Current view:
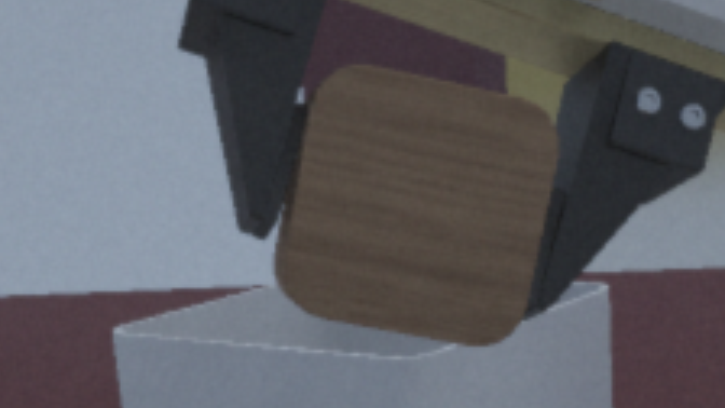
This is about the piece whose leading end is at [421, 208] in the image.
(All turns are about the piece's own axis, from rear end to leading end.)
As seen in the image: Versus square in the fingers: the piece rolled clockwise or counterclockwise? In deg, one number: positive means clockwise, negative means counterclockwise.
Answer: -6
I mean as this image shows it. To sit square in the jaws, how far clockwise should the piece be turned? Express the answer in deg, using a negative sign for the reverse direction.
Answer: 6
